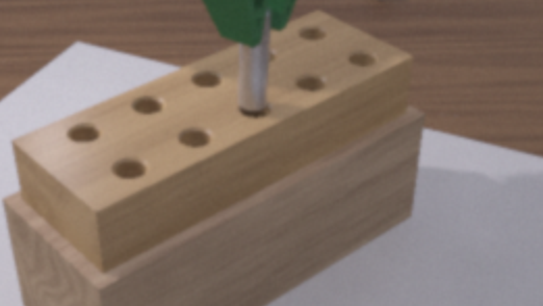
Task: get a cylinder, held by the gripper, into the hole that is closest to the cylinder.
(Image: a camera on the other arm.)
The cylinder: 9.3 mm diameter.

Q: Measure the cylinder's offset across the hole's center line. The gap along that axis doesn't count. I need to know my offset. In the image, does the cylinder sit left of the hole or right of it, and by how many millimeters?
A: Left of it, 1.0 mm
